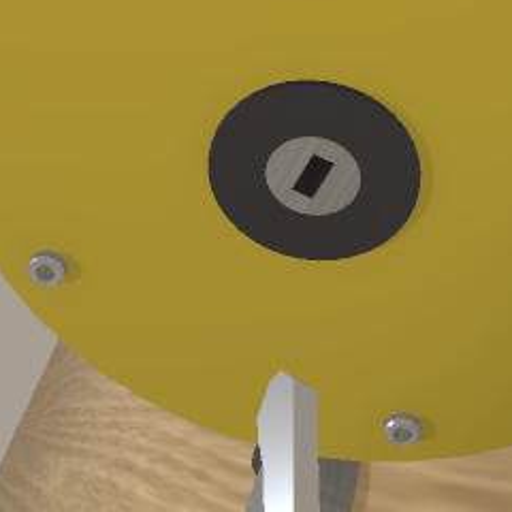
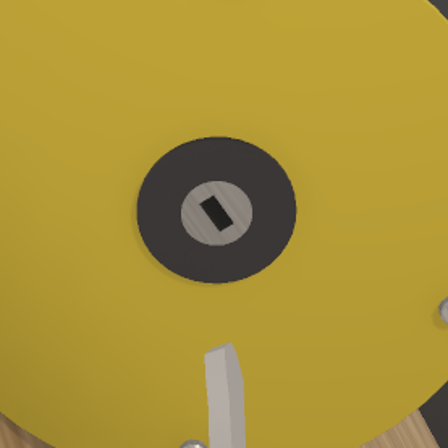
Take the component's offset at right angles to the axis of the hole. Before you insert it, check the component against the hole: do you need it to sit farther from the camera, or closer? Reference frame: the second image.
Closer
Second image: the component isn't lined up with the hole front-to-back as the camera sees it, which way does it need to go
forward, toward the camera
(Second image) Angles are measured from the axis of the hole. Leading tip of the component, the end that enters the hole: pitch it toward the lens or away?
Away
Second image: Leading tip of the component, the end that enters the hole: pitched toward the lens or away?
Toward the lens
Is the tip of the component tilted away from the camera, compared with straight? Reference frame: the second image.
No
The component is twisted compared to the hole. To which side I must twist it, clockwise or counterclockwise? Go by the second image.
Counterclockwise
